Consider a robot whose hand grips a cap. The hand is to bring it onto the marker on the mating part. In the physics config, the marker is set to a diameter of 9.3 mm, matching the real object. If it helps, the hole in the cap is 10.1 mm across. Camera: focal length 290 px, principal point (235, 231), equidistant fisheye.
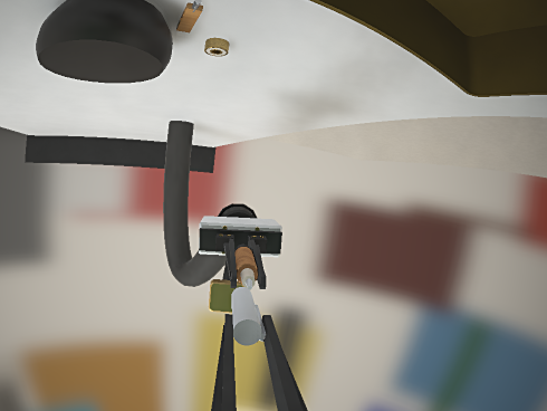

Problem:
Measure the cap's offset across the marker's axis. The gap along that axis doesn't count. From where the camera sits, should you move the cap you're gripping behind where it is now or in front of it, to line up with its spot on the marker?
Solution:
In front
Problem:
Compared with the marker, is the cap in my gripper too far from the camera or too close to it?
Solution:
It's too far from the camera.
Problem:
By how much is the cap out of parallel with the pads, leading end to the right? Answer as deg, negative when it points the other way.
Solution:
0
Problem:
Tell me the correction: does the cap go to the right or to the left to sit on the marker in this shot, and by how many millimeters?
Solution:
To the right, 5.5 millimeters
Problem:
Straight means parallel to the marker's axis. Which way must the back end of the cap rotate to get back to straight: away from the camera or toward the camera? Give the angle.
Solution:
Away from the camera, 6°
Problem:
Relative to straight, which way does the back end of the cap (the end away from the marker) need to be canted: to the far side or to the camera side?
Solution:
Far side
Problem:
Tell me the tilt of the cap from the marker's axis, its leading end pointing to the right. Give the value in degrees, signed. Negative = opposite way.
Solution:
-1
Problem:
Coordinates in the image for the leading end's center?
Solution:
(241, 296)
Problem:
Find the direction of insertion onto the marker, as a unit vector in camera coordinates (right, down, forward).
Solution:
[-0.02, -0.18, 0.98]
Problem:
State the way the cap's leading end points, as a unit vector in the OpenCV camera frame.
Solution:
[-0.02, -0.08, 1.00]
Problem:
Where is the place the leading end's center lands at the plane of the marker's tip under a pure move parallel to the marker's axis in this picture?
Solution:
(241, 291)
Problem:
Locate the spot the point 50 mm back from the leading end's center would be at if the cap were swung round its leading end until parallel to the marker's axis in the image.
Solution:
(247, 343)
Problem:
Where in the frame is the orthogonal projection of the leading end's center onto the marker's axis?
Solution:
(250, 293)
